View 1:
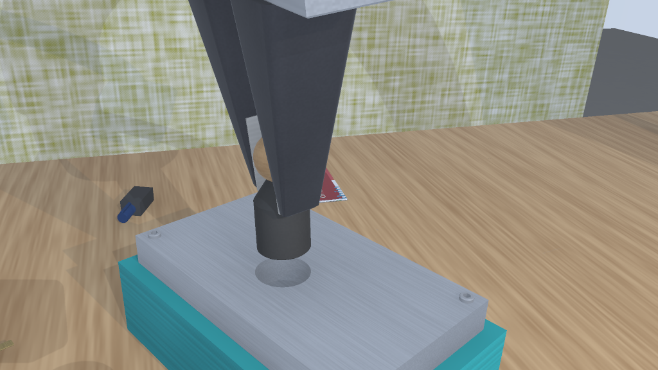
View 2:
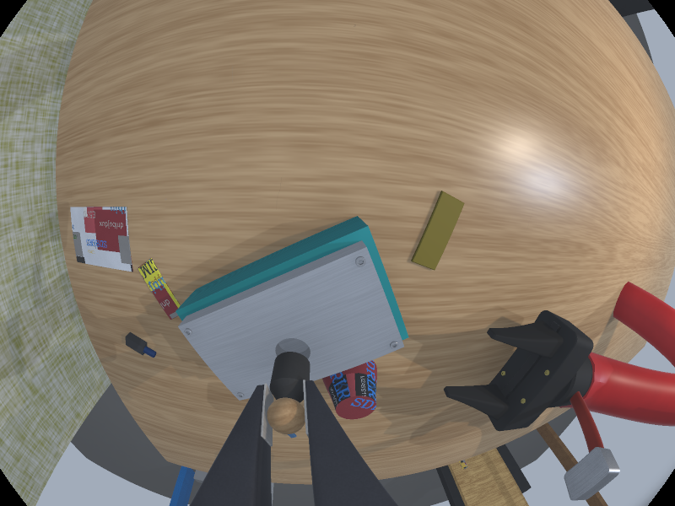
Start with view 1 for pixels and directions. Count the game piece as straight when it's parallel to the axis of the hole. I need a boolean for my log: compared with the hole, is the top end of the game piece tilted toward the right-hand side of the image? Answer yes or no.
no

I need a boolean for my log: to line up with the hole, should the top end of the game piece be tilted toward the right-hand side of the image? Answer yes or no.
yes

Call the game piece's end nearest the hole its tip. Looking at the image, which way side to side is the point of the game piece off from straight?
Right
